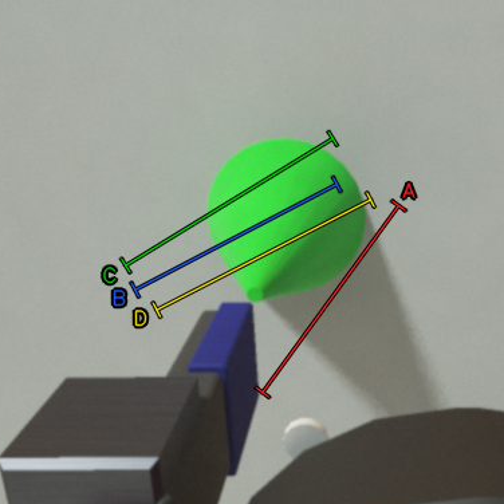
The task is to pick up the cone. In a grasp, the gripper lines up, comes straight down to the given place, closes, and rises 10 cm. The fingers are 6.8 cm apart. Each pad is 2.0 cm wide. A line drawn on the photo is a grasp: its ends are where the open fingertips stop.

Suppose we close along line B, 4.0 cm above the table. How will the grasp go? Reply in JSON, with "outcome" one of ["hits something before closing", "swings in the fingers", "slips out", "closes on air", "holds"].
{"outcome": "holds"}
